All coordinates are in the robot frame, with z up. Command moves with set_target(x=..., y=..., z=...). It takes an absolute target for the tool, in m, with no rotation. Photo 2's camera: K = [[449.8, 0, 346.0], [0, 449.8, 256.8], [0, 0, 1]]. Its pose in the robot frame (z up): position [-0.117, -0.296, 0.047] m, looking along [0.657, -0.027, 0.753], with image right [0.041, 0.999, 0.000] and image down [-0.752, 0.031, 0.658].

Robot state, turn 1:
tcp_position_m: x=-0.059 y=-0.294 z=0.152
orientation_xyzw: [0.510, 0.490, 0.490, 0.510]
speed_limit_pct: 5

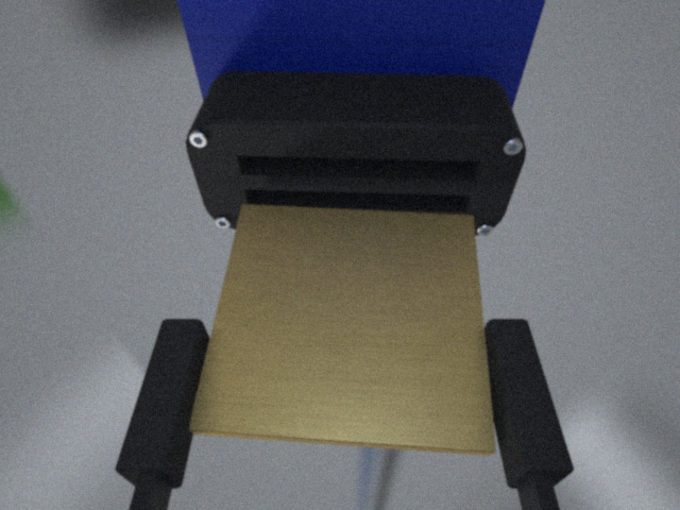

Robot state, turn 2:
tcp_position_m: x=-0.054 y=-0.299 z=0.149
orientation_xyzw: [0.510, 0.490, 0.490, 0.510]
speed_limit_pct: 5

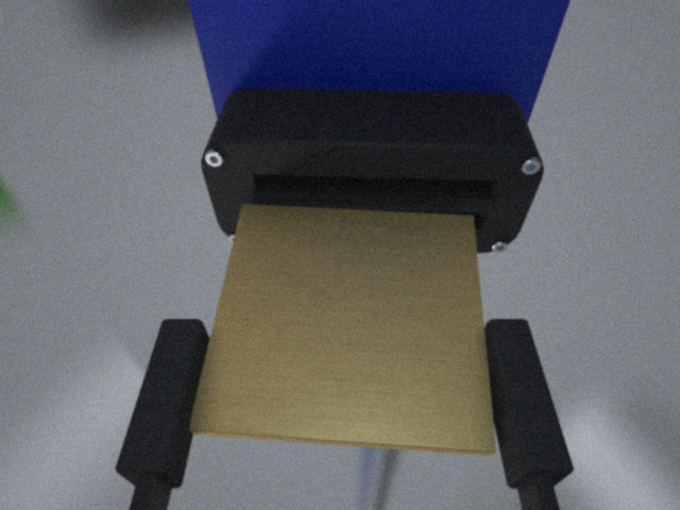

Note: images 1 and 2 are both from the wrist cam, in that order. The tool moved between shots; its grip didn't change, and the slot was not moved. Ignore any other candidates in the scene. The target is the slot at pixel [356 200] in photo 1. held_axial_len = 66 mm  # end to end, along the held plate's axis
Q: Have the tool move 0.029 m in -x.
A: set_target(x=-0.083, y=-0.299, z=0.149)
